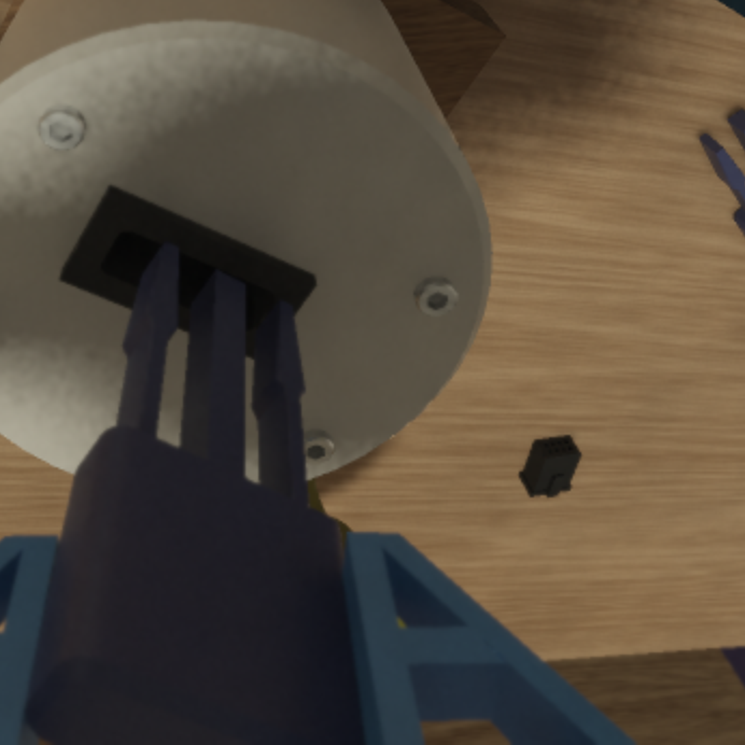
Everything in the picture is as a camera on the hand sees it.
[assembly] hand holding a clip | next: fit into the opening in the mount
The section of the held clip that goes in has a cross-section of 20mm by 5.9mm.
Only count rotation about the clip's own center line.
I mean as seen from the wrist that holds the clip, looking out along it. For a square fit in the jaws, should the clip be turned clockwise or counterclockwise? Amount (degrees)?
30° counterclockwise
